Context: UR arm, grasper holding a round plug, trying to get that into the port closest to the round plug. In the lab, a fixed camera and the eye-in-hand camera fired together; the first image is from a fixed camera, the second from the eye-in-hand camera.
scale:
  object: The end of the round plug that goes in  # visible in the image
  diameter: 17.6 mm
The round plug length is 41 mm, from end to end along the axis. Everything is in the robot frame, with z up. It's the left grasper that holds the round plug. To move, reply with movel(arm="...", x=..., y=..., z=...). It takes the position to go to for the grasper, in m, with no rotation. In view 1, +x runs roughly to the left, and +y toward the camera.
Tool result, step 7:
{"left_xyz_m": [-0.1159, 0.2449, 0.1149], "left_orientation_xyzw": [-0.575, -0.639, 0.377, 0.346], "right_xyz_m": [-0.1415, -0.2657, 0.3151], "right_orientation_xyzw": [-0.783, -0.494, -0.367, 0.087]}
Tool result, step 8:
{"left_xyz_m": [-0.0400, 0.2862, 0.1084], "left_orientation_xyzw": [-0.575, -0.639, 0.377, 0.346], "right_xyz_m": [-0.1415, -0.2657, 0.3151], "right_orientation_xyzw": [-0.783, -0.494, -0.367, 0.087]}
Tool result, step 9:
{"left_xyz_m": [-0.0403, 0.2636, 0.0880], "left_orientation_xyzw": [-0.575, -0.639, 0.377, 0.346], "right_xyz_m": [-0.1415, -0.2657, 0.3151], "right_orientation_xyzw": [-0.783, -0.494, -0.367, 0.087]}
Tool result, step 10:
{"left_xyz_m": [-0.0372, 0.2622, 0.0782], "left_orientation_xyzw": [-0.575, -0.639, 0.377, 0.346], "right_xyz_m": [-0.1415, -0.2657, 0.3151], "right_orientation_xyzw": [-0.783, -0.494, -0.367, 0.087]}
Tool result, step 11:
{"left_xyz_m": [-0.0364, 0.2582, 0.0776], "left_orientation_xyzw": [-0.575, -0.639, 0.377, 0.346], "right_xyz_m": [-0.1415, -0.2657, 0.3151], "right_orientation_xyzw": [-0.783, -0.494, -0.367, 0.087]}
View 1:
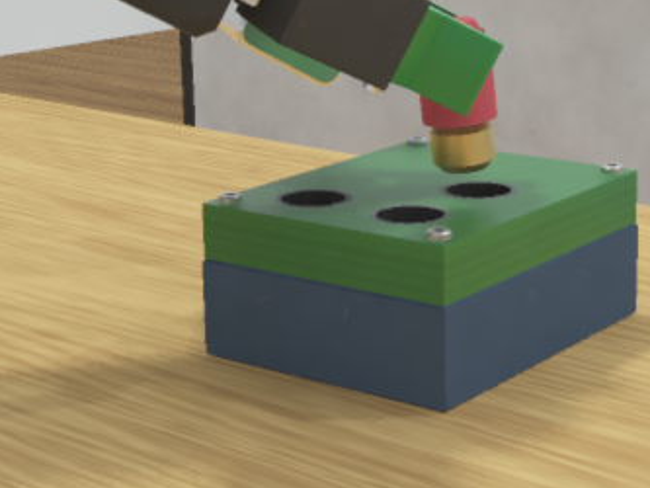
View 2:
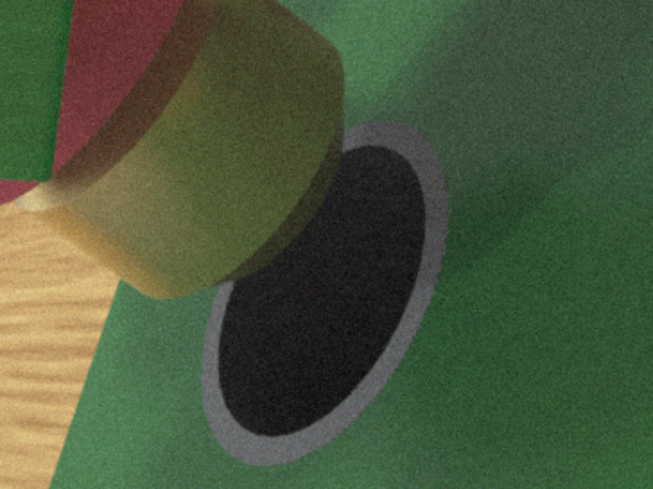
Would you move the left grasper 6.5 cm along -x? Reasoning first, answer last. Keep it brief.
Now at [-0.0364, 0.2582, 0.0776]
Move by [-0.0650, 0.0000, 0.0000]
x: -0.0364 - 0.0650 = -0.1014
y: 0.2582 + 0.0000 = 0.2582
z: 0.0776 + 0.0000 = 0.0776
=> movel(arm="left", x=-0.1014, y=0.2582, z=0.0776)
